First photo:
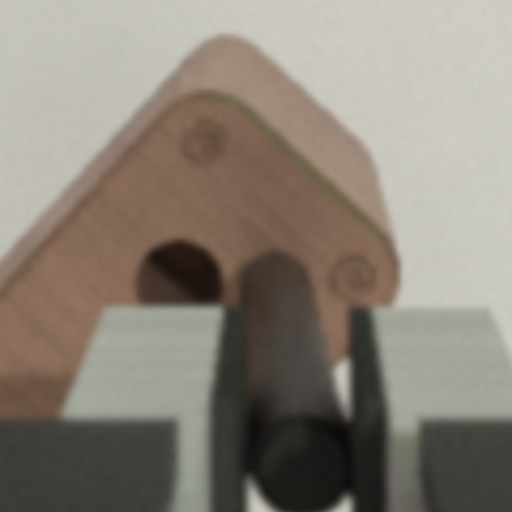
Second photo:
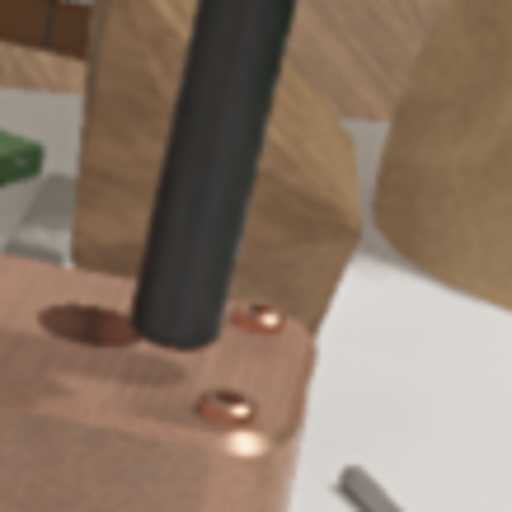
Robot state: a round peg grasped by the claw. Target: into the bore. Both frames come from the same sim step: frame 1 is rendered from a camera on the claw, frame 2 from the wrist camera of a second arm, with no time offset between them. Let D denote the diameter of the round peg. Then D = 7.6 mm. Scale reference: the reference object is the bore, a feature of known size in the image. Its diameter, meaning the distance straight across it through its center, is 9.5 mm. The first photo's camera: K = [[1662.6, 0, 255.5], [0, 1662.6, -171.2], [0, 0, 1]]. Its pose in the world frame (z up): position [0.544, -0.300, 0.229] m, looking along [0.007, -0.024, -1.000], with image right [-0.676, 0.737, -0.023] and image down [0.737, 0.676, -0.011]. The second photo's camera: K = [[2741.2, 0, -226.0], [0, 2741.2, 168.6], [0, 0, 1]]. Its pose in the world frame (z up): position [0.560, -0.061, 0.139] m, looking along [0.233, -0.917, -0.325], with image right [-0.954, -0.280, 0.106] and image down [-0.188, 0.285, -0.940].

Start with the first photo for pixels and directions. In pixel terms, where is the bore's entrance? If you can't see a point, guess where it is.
(179, 284)
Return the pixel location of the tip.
(274, 285)
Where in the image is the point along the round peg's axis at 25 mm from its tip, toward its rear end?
(285, 352)
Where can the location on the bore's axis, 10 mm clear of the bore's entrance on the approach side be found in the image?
(172, 310)
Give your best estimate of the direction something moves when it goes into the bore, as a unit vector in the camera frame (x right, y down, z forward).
[0.02, 0.01, 1.00]
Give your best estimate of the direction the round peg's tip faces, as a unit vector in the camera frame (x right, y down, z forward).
[-0.03, 0.04, 1.00]
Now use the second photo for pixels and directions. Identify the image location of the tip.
(171, 335)
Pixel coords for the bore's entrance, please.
(92, 325)
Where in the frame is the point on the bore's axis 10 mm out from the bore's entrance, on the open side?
(109, 215)
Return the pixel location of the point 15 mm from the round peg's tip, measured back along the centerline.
(210, 166)
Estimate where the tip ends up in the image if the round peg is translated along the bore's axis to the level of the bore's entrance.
(165, 372)
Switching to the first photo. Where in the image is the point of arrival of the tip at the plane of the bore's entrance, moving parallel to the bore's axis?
(275, 277)
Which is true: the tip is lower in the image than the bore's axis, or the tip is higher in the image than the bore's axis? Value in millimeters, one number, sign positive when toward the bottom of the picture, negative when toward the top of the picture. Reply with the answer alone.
-0.8
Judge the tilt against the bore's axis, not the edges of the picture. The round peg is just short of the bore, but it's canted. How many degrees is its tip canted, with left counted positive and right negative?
+3°
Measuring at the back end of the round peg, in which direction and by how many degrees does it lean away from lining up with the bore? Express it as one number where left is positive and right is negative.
-3°
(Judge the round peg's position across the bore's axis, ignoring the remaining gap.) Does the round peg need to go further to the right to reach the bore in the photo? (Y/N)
N
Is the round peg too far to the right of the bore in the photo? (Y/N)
Y
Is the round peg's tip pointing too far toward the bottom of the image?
Yes
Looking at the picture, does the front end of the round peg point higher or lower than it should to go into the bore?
lower
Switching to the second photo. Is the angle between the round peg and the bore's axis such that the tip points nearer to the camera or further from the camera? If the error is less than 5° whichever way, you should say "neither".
neither
